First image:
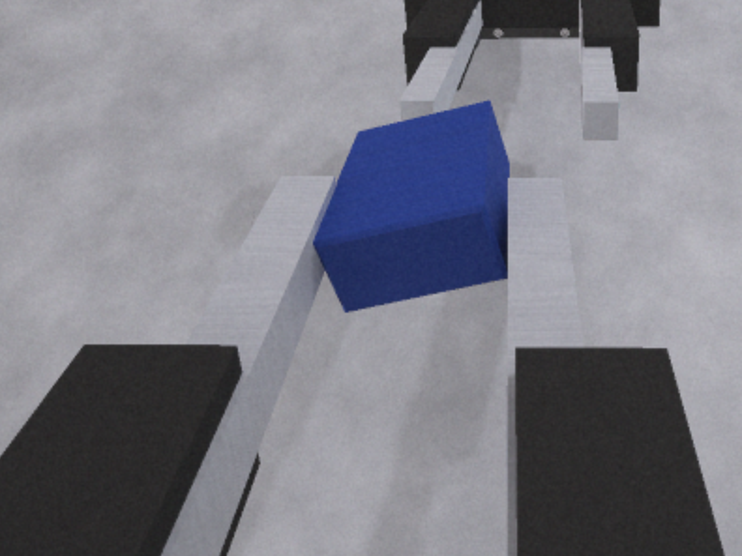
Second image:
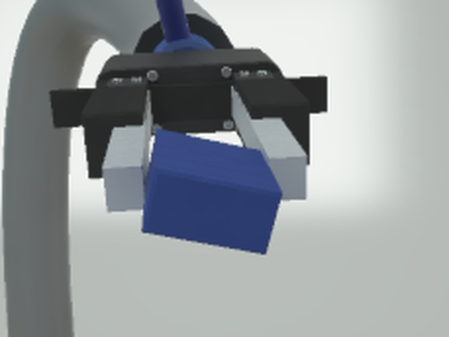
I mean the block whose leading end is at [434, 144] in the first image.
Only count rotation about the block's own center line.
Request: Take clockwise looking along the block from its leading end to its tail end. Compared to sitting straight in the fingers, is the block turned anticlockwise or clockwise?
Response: Clockwise

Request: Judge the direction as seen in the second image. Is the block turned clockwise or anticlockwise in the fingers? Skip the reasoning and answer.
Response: Clockwise

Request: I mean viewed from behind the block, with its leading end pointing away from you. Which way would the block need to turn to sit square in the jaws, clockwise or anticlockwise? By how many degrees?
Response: Clockwise, 15 degrees
